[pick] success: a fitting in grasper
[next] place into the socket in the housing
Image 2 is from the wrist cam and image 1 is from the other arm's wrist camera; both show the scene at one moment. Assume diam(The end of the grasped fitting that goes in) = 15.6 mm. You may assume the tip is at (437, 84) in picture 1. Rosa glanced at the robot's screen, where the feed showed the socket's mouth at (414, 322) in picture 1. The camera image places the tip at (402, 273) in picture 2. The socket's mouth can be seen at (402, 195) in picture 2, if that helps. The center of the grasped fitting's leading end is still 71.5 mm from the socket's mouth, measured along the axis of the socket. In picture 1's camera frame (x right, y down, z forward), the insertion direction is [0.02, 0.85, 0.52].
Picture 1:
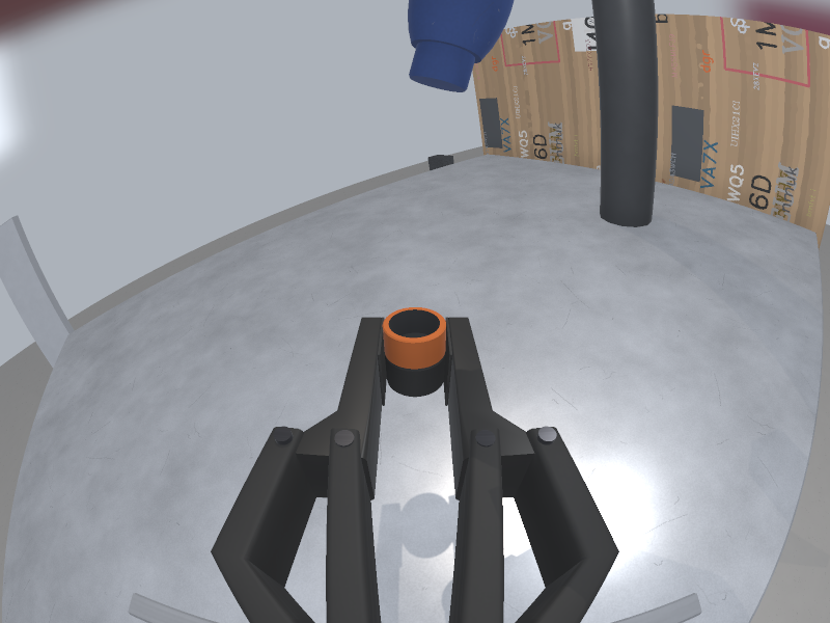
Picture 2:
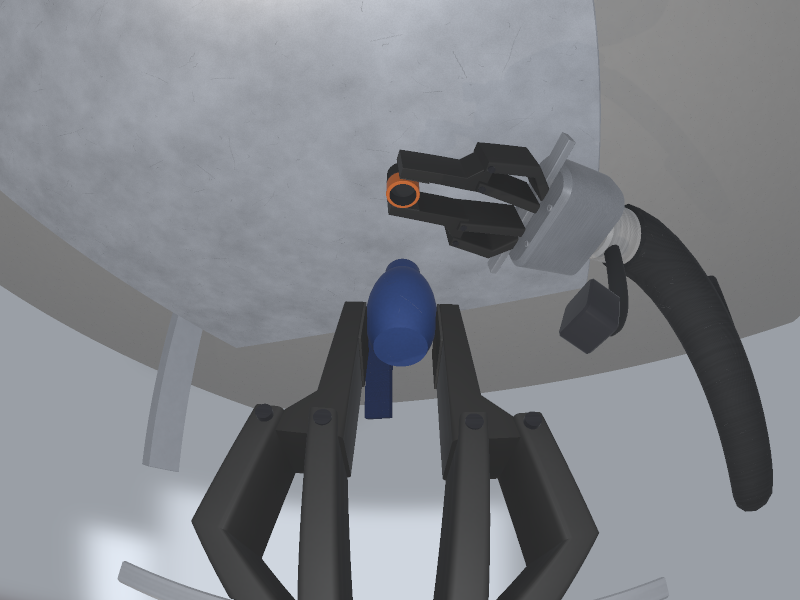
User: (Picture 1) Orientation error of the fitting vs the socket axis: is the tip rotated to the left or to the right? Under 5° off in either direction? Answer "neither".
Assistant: left

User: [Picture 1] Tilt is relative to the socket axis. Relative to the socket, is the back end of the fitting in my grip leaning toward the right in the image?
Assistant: Yes

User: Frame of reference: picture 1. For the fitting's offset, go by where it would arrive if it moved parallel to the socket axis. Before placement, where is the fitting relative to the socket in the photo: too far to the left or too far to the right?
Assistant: It's too far to the right.

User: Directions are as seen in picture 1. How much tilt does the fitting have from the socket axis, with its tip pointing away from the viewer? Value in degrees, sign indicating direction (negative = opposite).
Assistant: -6

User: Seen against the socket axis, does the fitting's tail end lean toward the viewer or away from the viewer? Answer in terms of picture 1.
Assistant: away

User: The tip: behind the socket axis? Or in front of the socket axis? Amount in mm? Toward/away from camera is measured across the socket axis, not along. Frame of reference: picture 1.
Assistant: 3.0 mm behind

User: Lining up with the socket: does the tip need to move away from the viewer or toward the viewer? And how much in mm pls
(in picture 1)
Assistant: 3.0 mm toward
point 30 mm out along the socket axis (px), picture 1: (412, 233)
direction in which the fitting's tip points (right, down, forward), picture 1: [-0.24, 0.87, 0.43]
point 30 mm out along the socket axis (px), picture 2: (403, 226)
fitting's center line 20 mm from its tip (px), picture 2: (401, 299)
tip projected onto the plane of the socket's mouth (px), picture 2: (401, 184)
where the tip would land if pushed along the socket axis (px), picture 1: (437, 317)
